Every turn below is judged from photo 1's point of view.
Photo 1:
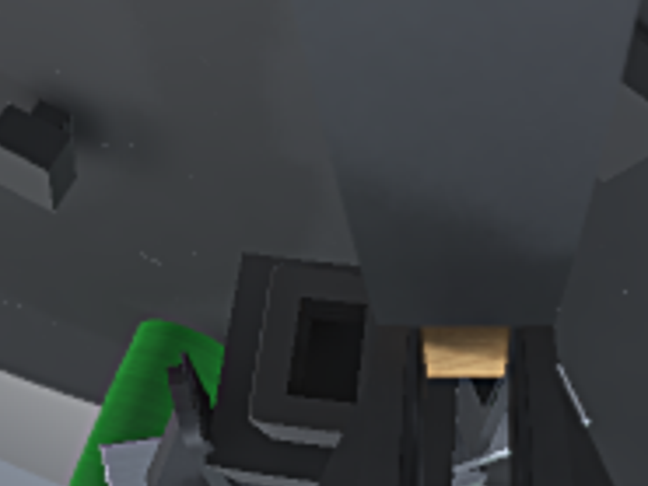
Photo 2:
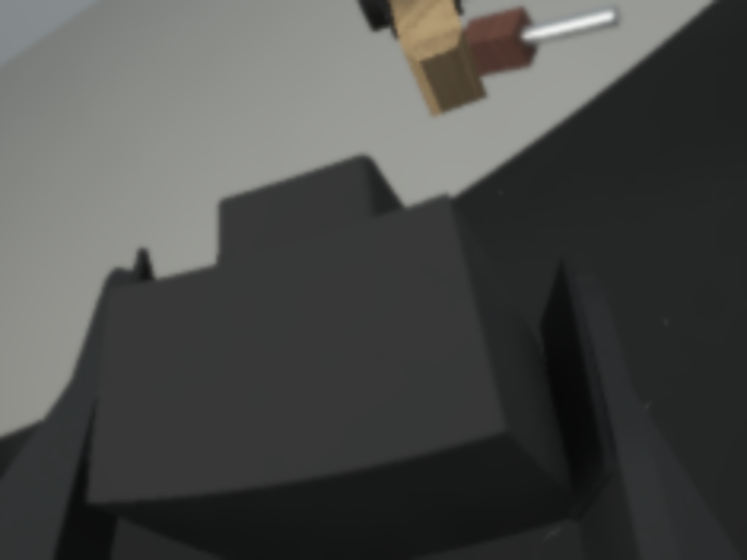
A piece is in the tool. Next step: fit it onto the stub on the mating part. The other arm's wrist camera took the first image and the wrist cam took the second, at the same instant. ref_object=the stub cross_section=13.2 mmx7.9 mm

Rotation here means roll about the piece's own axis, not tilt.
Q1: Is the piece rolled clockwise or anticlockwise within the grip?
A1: Clockwise
